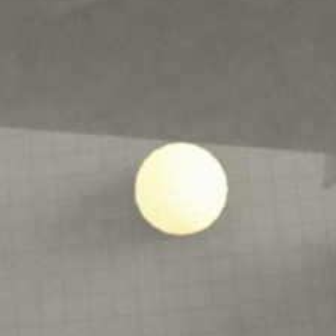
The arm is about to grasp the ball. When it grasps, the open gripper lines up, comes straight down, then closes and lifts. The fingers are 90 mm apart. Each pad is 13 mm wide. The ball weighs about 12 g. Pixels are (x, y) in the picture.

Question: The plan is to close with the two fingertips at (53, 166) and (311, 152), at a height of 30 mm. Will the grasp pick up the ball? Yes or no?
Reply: No
